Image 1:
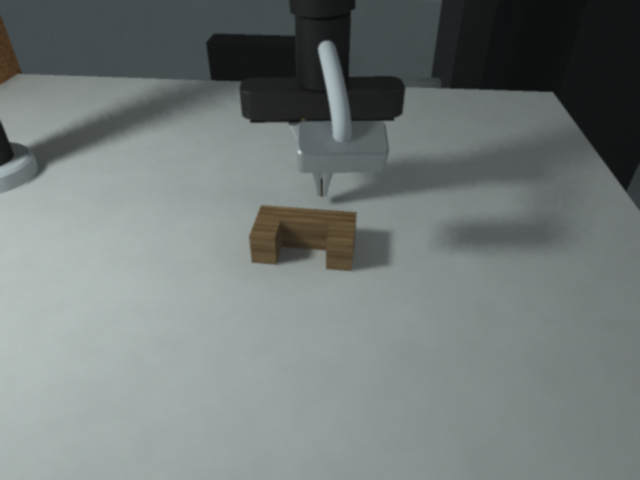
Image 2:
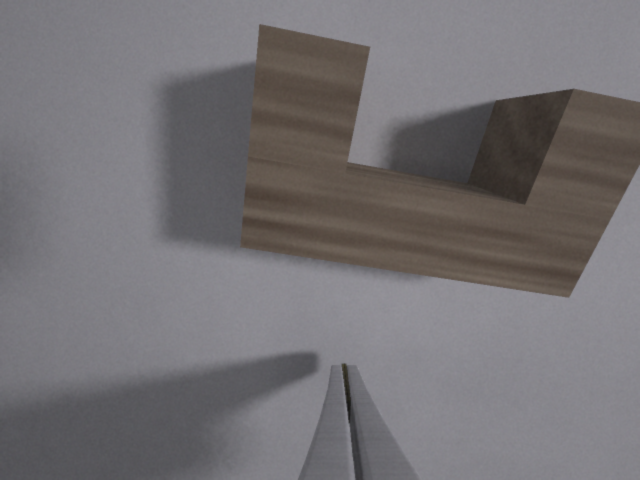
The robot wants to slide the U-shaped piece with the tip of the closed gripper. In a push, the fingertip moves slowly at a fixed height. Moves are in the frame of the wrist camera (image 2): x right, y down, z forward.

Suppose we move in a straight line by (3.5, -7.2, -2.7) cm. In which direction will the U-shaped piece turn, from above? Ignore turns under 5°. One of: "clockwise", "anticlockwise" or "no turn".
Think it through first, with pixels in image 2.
The push goes from (343, 374) to (473, 163).
In image 2, it goes mostly up.
The center of mass is at (414, 187).
The push's line passes right of the center of mass.
Pushing up, right of the center of mass, turns it counterclockwise.
Answer: anticlockwise

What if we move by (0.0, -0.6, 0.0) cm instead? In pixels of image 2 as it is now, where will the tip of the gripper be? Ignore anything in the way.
(344, 359)

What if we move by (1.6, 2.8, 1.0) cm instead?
(379, 432)

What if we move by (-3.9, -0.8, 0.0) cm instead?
(239, 352)
